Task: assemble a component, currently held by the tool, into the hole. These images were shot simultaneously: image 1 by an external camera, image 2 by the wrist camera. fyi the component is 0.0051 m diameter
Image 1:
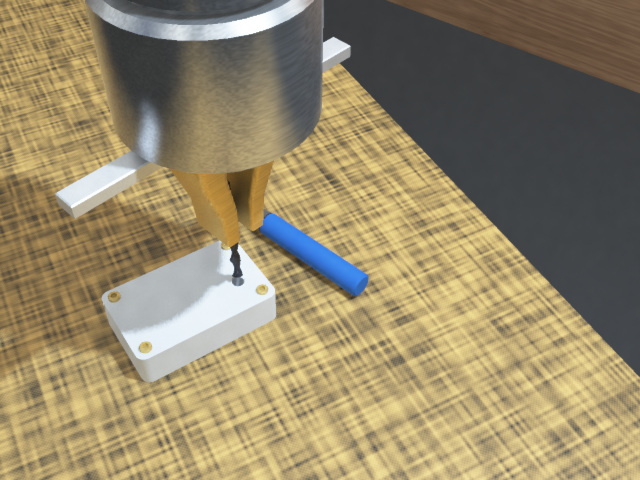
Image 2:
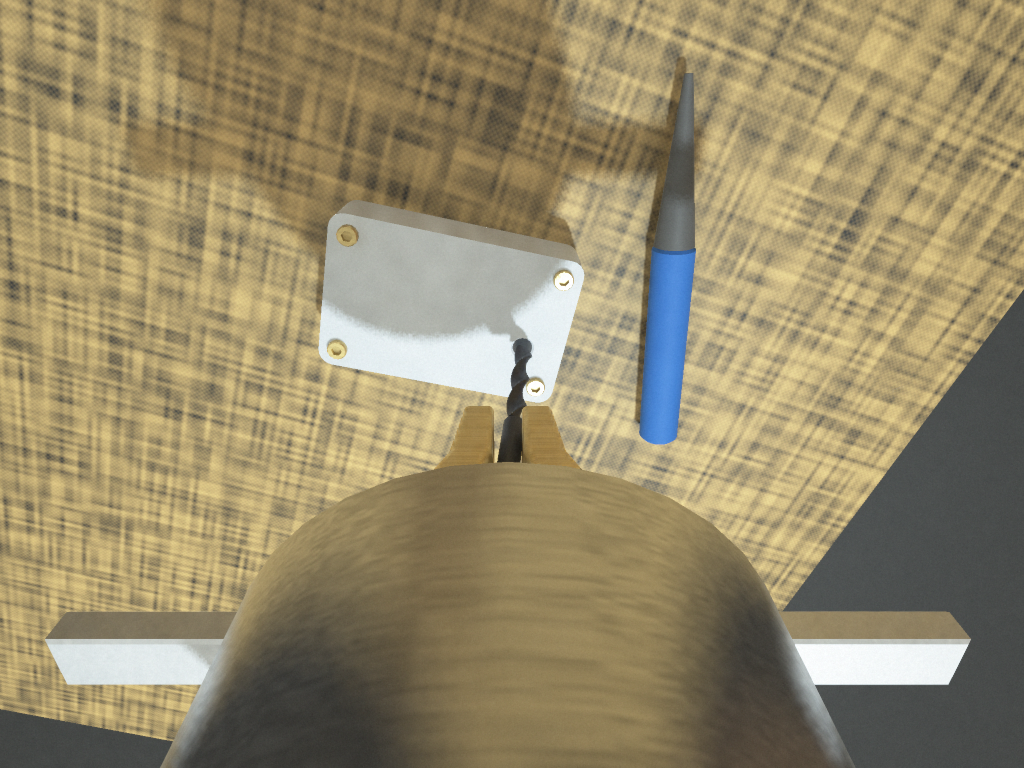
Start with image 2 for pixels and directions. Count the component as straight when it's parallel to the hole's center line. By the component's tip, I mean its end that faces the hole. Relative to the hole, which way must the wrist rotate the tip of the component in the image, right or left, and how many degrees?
Left, 5 degrees

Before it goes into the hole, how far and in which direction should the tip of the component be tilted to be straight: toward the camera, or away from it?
4° away from the camera
